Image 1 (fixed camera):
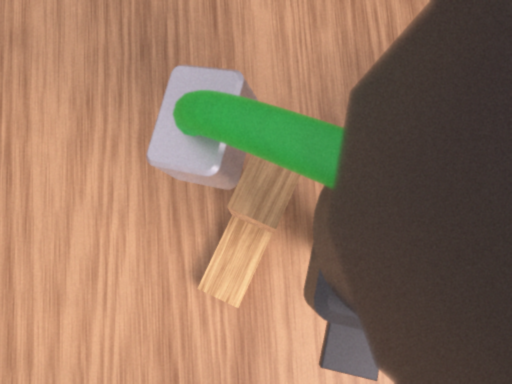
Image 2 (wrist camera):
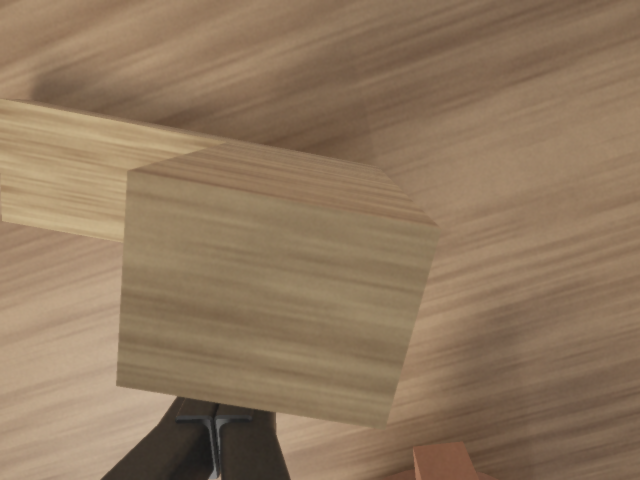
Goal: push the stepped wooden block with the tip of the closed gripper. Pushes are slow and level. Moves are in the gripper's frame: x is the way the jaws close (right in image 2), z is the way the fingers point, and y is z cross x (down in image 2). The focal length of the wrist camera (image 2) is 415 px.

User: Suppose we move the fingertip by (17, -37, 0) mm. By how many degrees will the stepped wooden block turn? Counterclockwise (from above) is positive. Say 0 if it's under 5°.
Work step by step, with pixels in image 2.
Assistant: The push goes from (233, 397) to (292, 255).
In image 2, it goes mostly up.
The center of mass is at (249, 226). Projected to the push's height, it's at (258, 214).
The push's line passes right of the center of mass.
Pushing up, right of the center of mass, turns it counterclockwise.
Answer: 16

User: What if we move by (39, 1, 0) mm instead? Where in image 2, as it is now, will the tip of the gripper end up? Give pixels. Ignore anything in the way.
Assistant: (386, 400)
